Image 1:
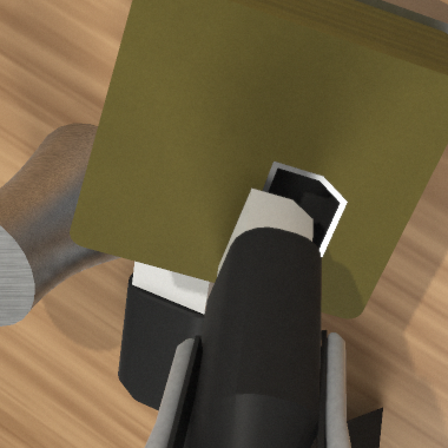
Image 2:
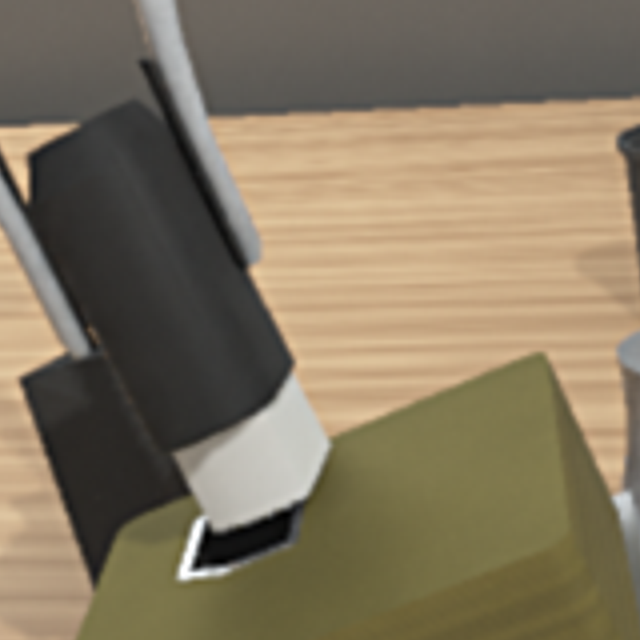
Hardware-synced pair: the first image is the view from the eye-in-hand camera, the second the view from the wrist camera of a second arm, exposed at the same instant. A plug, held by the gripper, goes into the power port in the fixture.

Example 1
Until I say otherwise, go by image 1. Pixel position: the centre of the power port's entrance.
[293, 223]

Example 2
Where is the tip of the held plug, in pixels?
[267, 236]

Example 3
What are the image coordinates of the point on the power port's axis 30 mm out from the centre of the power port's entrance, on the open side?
[286, 331]

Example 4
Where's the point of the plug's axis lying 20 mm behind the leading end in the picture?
[259, 315]

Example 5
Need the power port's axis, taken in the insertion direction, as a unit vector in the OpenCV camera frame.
[-0.02, -0.45, 0.89]

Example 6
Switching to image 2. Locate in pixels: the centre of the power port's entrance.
[246, 525]

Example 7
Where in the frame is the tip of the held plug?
[272, 492]

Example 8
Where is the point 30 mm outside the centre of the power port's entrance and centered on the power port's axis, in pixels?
[138, 320]

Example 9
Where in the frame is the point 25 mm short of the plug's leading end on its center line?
[183, 319]

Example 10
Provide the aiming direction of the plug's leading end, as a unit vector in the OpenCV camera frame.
[0.46, 0.88, 0.14]

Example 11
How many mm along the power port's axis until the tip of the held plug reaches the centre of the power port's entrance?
1 mm

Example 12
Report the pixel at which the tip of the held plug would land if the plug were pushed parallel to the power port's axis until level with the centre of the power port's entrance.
[277, 501]

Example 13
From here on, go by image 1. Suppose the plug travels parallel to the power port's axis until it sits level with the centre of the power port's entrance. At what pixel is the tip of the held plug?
[268, 232]

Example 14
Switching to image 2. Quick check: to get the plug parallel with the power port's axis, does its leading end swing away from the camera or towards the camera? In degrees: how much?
7° away

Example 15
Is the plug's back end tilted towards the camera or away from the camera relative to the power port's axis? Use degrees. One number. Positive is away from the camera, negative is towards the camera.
7

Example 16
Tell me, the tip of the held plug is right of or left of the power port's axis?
Right

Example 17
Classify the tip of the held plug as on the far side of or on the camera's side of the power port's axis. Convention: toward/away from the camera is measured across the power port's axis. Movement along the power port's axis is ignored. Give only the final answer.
Far side
